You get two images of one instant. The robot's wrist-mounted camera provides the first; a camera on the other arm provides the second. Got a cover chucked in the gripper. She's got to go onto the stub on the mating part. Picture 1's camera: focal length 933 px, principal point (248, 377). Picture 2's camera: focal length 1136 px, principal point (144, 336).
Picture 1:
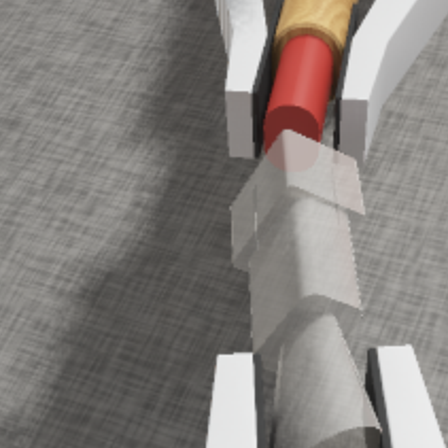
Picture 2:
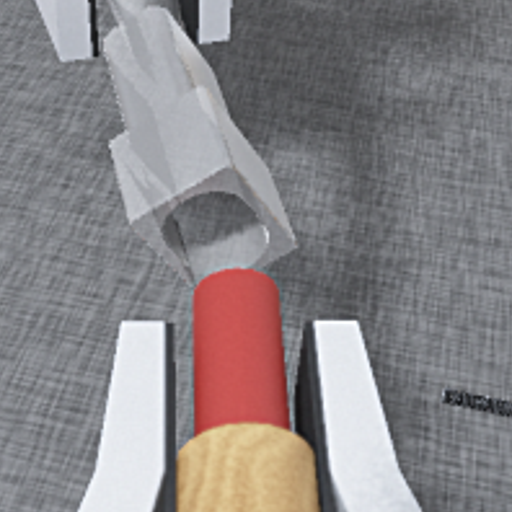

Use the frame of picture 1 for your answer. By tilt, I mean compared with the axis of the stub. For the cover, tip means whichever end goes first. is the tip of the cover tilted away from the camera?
yes

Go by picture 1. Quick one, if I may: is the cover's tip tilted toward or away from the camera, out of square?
Away

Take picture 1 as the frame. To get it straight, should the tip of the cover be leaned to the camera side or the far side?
Lean it 2.5° to the camera side.

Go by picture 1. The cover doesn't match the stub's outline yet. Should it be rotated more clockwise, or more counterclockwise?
It should be rotated more counterclockwise.

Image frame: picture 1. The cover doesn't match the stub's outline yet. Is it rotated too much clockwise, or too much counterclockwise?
It's rotated too much clockwise.

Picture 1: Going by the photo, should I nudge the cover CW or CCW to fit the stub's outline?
Nudge it 30.8° CCW.

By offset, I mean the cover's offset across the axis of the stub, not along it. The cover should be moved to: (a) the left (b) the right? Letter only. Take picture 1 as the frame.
a

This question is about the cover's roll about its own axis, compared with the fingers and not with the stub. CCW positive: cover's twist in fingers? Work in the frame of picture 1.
-30.8°

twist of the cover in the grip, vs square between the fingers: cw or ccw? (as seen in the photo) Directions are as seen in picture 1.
cw

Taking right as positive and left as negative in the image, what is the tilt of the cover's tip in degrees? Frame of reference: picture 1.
-11.2°

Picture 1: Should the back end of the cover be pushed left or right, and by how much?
Left, 11.2°
